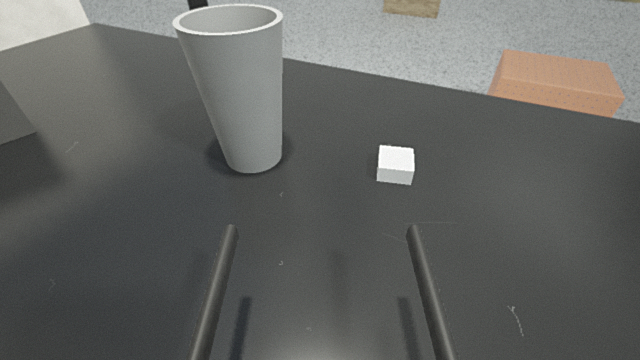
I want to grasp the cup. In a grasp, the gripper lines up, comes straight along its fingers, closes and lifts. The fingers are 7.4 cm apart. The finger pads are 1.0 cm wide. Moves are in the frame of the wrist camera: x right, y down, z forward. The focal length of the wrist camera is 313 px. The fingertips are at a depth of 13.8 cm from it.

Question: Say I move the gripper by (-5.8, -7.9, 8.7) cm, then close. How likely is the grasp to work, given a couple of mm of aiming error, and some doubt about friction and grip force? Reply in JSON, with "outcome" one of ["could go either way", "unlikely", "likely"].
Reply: {"outcome": "likely"}

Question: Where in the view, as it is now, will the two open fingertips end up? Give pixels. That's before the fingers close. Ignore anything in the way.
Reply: (188, 101) and (291, 101)

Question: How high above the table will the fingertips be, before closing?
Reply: 5.3 cm

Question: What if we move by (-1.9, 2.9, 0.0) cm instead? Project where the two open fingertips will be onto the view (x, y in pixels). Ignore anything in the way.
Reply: (196, 296) and (364, 296)

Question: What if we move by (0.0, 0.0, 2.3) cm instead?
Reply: (250, 223) and (393, 223)

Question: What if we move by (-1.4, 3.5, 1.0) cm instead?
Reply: (215, 300) and (371, 301)

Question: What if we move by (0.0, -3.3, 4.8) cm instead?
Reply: (259, 163) and (383, 162)

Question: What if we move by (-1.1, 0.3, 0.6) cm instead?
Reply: (217, 234) and (378, 234)

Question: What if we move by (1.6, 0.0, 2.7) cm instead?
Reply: (281, 222) and (422, 222)

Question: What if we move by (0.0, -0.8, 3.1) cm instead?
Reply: (253, 207) and (390, 207)

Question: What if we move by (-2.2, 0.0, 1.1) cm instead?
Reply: (197, 227) and (352, 227)
